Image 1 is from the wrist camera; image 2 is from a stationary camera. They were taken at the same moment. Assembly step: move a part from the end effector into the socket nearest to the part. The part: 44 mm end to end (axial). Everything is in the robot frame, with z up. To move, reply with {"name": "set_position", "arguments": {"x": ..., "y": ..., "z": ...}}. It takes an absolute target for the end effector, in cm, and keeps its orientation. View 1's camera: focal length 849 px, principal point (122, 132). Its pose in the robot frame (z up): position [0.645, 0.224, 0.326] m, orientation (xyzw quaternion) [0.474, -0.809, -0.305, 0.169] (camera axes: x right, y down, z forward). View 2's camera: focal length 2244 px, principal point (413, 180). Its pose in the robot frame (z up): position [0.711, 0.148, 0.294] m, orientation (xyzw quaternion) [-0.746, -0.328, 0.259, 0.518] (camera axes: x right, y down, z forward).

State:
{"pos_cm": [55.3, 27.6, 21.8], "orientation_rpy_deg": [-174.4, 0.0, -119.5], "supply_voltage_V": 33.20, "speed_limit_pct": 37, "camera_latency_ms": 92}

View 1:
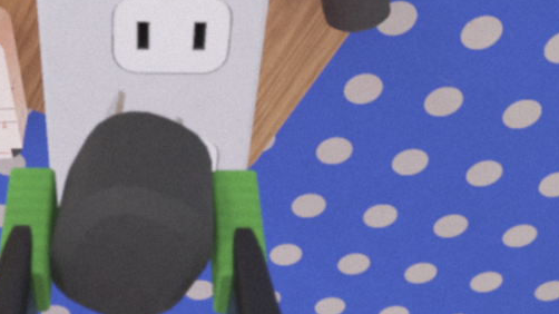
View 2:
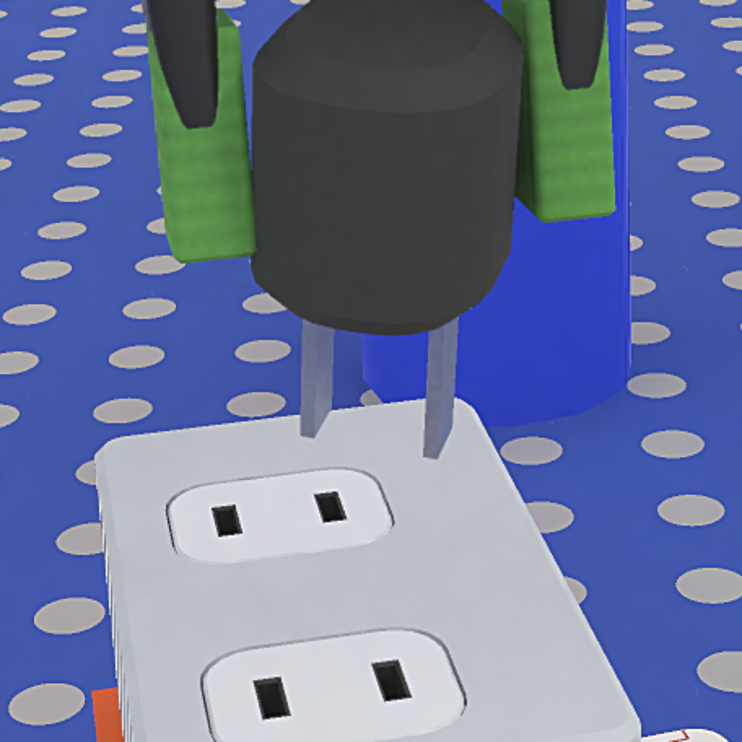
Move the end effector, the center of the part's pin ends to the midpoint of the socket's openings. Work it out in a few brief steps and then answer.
Now at [55.3, 27.6, 21.8]
Move by [-0.4, -0.5, -2.9]
x: 55.3 - 0.4 = 54.9
y: 27.6 - 0.5 = 27.1
z: 21.8 - 2.9 = 18.9
Answer: {"name": "set_position", "arguments": {"x": 54.9, "y": 27.1, "z": 18.9}}
